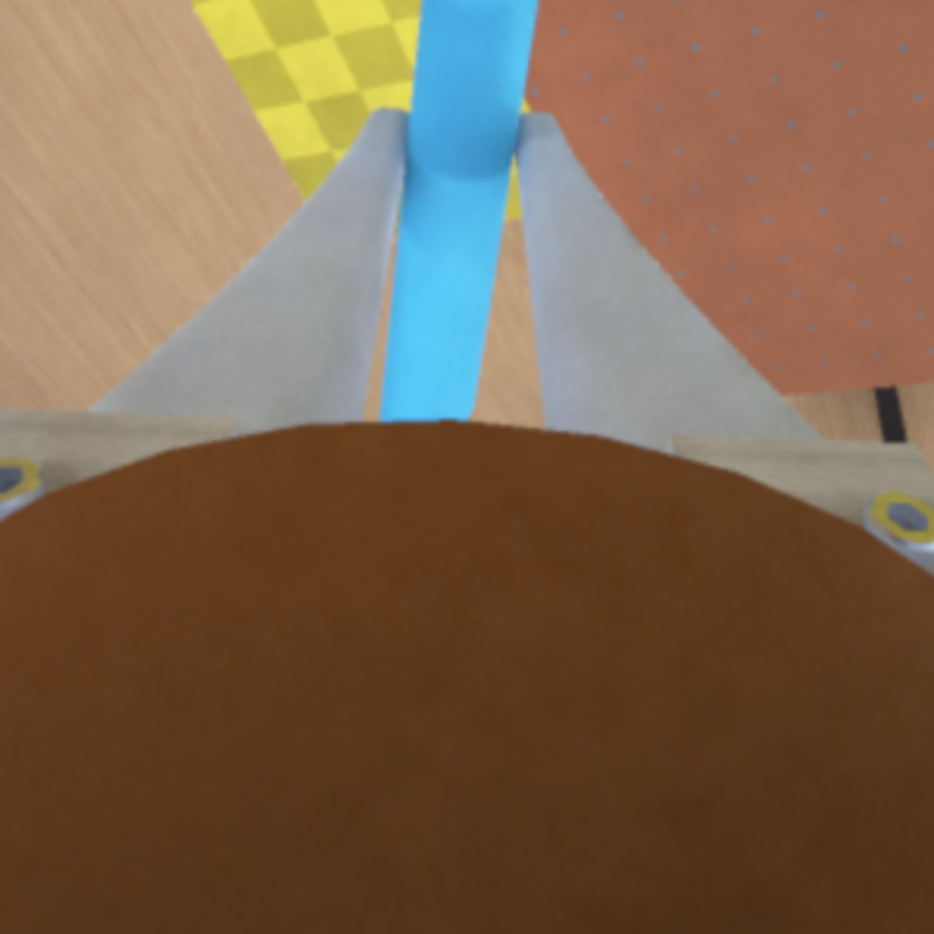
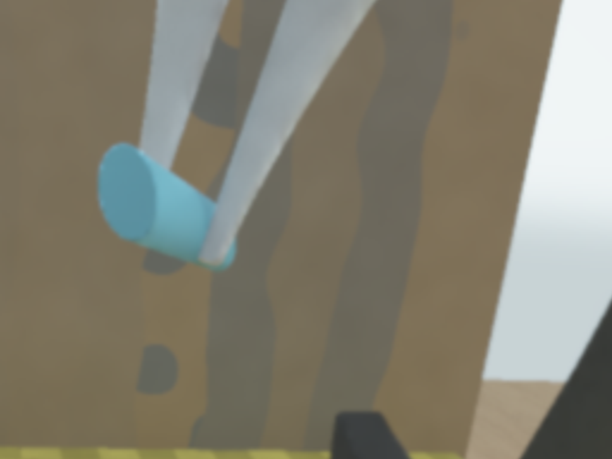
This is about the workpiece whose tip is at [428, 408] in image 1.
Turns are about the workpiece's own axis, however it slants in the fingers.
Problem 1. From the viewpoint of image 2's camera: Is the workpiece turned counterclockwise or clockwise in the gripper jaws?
Counterclockwise
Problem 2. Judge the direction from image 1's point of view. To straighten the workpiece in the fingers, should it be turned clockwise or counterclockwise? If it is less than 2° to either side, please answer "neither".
Counterclockwise
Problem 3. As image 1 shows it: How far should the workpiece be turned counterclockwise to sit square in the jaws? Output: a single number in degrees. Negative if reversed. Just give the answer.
31.3
